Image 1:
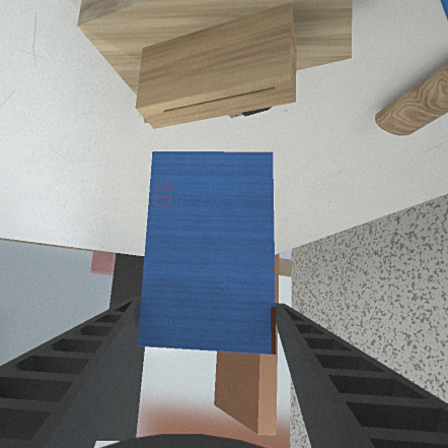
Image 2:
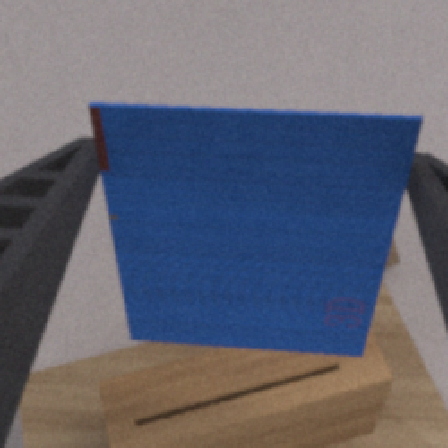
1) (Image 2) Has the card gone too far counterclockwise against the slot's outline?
No

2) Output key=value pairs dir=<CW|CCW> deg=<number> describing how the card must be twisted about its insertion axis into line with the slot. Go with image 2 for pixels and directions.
dir=CCW deg=20

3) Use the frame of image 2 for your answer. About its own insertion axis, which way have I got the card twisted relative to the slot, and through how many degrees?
Clockwise, through 20 degrees.

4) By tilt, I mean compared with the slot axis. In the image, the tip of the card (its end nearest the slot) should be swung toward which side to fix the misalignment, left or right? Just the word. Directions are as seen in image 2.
left
